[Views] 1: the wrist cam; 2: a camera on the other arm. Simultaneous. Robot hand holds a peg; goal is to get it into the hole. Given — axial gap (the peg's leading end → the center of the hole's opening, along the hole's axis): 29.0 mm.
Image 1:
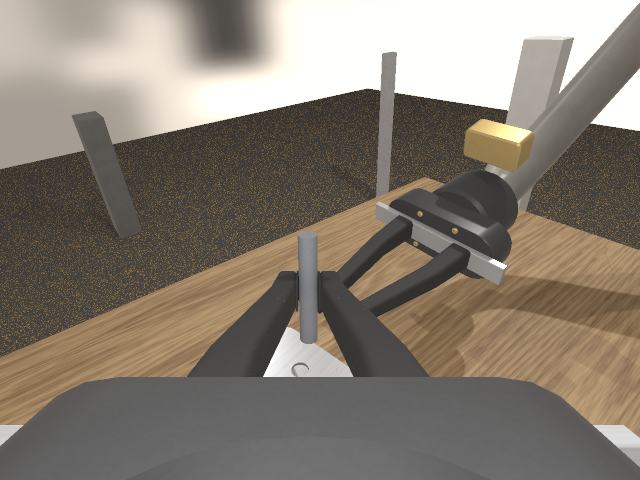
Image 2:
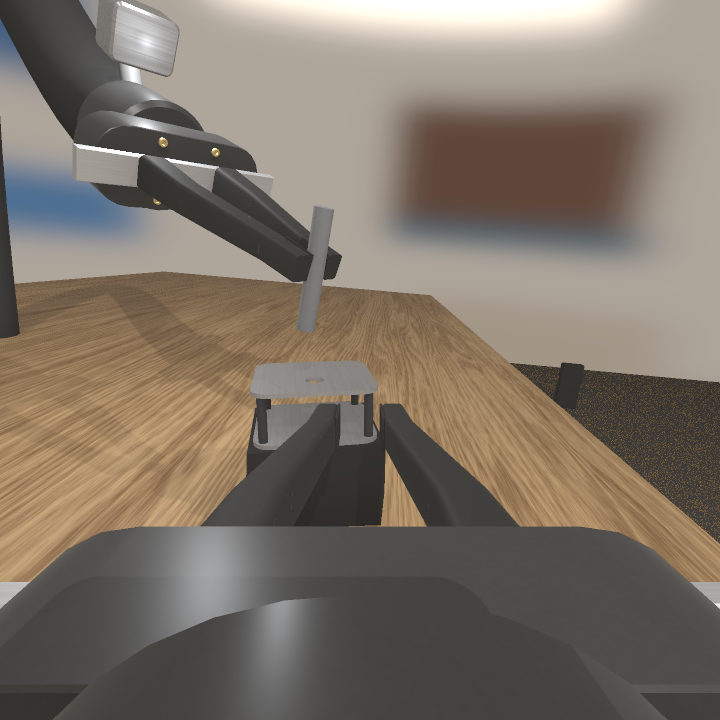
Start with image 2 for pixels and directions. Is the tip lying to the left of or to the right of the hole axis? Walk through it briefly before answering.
Tip at [305, 329], hole at [314, 380]
Gap along the axis ≈ 29.0 mm
Pushed straight in, it lands at [306, 381]
Its miss has a component of 7.9 px left
Scale that way ≈ 1.85 px/mm
Offset = 7.9 / 1.85 = 4.3 mm
Answer: left
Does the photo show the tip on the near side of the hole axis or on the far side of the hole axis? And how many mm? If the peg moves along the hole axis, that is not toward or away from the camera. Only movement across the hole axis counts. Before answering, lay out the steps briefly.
Image 2: tip at [305, 329], hole at [314, 380]
Image 1: tip at [308, 338], hole at [300, 369]
Let g be the gap along the axis, d the offset away from image 2's camera, and s the offset to the right in image 2
s ≈ -4.3 mm
In image 2 it looks 26.8 mm out along the axis: 0.95 g + 0.3 d = 26.8
In image 1 it looks 16.1 mm out along the axis: 0.58 g - 0.57 d + 0.58 s = 16.1
Solving: g = 29.1 mm, d = -3.0 mm
Answer: 3.0 mm to the near side
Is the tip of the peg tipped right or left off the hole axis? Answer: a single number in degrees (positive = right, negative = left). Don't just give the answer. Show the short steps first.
Tip at [305, 329]
50 mm back along its center line: [320, 232]
If it were straight, that would be at [303, 229]
The difference has a component of 17.2 px right
At about 2.07 px/mm, that's 17.2 / 2.07 = 8.3 mm
Its tail end leans asin(8.3 / 50) = 10° that way, so its tip points left
Answer: -10
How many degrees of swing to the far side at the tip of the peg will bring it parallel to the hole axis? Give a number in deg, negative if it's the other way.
-9
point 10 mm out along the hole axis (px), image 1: [300, 359]
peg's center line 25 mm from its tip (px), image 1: [308, 298]
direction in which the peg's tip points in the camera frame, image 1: [0.01, 0.93, 0.36]
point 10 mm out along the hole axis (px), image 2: [314, 362]
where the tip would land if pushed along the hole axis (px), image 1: [308, 371]
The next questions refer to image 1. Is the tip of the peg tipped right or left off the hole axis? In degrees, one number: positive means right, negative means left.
0
